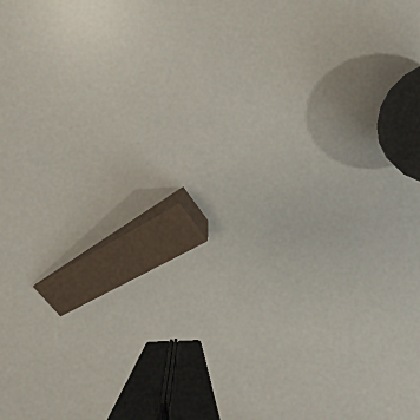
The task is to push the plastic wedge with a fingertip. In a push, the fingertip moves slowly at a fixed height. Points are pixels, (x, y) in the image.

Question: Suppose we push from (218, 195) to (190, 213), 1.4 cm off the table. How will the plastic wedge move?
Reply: It slides along with almost no turn.
